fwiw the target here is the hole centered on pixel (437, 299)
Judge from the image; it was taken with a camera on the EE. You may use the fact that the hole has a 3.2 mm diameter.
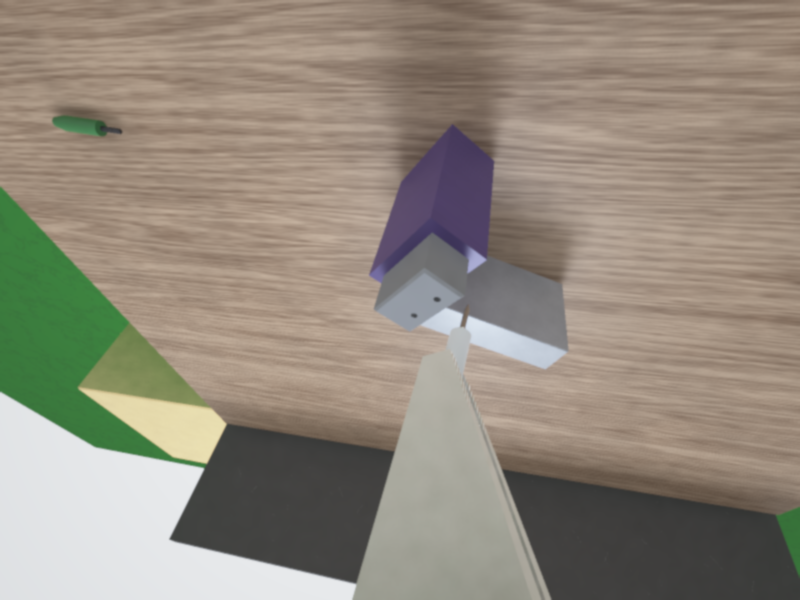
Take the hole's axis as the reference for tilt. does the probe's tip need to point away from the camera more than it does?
no

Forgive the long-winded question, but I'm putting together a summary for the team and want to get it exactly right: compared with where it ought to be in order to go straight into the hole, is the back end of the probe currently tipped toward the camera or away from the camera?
Toward

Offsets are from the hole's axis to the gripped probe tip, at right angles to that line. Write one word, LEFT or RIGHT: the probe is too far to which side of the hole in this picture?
RIGHT

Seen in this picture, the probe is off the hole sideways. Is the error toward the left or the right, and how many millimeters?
Toward the right, 12.1 mm

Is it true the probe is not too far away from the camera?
Yes

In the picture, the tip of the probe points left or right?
right

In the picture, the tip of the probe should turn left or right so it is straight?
left
